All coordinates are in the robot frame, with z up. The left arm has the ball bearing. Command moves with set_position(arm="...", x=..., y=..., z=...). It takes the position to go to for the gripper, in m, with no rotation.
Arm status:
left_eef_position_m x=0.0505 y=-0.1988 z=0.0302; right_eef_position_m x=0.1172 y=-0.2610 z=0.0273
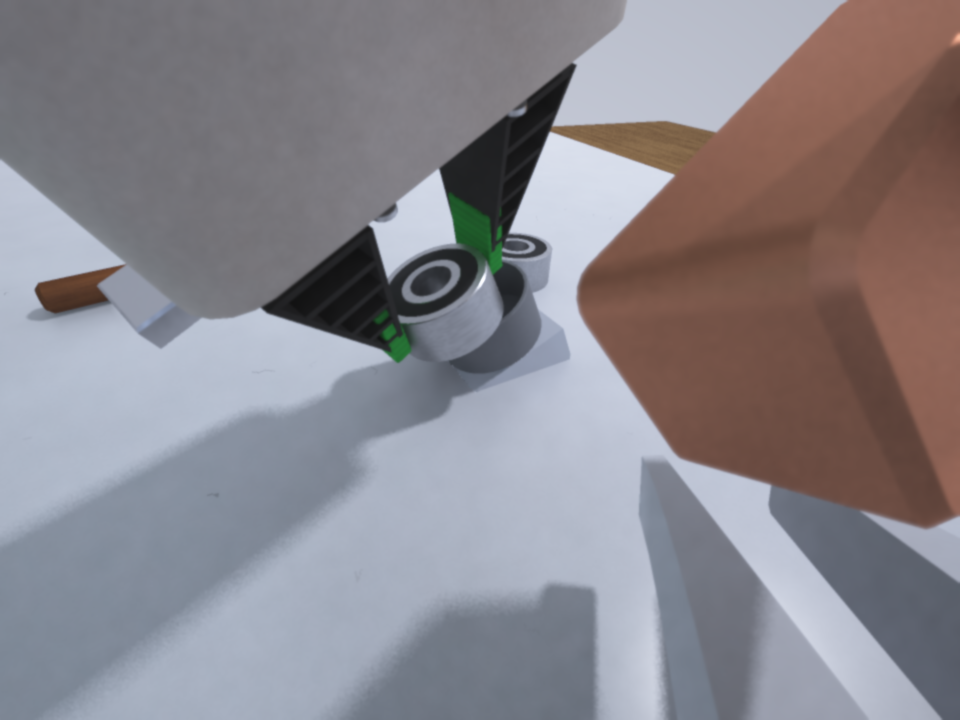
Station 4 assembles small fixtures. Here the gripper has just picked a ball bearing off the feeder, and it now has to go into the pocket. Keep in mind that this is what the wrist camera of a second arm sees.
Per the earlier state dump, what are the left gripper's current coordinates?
x=0.0505 y=-0.1988 z=0.0302
